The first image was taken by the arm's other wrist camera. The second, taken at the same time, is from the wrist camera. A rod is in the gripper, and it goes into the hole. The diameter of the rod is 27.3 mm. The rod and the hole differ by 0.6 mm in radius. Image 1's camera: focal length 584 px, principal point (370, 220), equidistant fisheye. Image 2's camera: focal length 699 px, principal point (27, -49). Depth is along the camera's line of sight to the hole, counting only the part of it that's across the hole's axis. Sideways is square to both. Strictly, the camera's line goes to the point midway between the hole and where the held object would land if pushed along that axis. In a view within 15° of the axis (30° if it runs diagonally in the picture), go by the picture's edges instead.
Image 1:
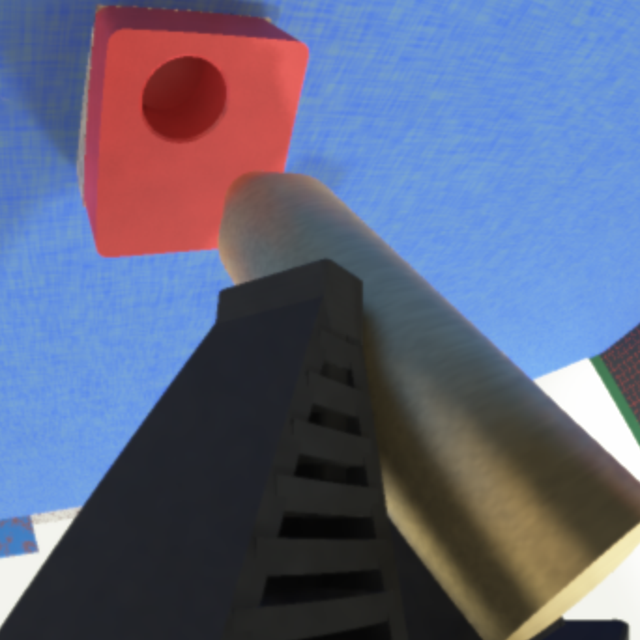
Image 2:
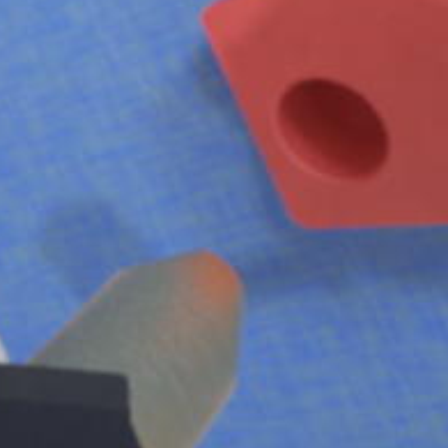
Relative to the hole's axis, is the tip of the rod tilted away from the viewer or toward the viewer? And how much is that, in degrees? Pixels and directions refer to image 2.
Toward, 2°
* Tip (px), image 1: (252, 198)
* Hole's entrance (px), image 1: (185, 99)
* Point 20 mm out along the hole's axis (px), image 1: (202, 122)
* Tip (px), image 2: (213, 281)
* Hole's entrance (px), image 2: (327, 130)
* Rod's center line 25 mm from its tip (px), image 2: (140, 367)
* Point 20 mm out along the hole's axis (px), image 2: (297, 167)
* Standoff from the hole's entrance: 0.0646 m
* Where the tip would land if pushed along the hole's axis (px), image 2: (331, 134)
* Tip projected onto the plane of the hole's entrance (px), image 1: (181, 101)
